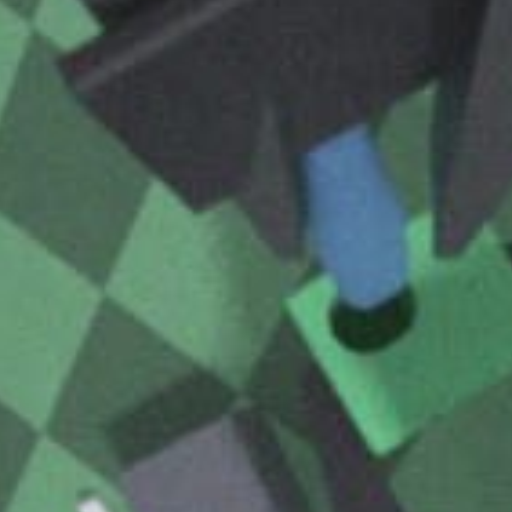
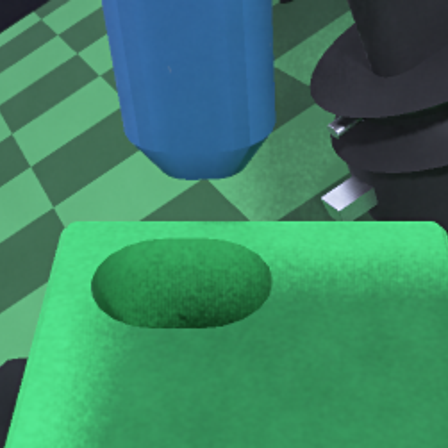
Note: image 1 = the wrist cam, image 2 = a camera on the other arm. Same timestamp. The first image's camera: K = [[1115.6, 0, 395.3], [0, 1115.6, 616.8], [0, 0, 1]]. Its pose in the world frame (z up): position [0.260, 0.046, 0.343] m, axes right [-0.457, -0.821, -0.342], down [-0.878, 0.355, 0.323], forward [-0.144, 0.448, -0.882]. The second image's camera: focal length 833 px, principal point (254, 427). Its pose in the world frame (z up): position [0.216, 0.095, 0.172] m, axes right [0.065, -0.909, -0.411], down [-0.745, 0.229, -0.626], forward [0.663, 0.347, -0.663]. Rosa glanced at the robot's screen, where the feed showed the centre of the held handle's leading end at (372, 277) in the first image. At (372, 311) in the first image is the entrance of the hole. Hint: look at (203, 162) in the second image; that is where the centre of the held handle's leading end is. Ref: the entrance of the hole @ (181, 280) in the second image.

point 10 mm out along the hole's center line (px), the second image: (175, 195)
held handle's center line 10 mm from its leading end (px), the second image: (193, 59)

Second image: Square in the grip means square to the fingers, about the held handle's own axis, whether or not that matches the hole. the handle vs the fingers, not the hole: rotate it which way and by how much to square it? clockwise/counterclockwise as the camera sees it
clockwise, 27°

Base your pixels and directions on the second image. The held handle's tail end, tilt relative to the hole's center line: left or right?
left

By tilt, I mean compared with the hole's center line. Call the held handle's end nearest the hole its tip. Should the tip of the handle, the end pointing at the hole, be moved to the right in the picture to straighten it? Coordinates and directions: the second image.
No
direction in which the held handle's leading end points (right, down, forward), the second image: [0.05, 0.67, 0.74]
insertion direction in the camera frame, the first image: [-0.02, -0.14, 0.99]
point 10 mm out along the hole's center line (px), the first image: (372, 305)
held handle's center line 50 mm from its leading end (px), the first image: (359, 232)

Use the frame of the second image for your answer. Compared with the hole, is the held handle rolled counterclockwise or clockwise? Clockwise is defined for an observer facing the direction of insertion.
clockwise

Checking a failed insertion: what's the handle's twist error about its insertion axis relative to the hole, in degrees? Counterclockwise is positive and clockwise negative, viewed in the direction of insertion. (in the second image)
-3°
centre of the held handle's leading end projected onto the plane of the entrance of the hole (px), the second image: (208, 256)
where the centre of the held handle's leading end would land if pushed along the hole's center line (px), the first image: (372, 286)

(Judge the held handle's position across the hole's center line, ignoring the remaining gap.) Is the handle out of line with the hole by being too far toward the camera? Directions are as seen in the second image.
No

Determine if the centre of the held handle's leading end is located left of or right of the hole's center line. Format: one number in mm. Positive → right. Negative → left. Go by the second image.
3

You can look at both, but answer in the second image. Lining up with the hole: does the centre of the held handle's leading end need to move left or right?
left

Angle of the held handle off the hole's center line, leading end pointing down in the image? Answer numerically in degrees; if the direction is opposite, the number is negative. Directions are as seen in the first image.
-1

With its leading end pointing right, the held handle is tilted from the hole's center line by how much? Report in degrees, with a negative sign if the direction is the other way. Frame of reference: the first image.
2

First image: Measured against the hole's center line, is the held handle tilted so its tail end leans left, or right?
left
